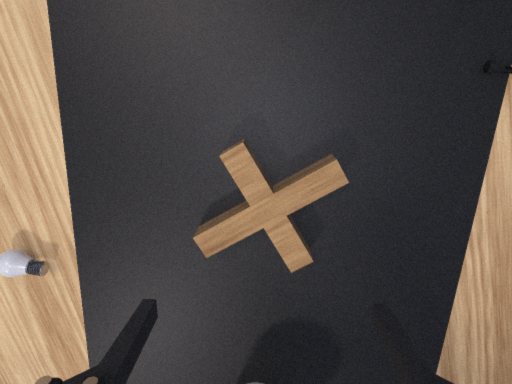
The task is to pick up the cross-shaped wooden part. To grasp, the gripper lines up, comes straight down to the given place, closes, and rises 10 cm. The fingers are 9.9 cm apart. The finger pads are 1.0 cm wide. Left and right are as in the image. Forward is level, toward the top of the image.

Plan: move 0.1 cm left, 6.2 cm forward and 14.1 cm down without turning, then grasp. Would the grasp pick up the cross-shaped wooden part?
No.

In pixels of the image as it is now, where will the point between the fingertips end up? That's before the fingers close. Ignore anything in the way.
(264, 136)

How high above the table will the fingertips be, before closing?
1.3 cm

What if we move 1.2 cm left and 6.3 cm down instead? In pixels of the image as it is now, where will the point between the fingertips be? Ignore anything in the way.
(245, 249)

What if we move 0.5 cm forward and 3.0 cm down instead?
(264, 268)

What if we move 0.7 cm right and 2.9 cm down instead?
(276, 277)
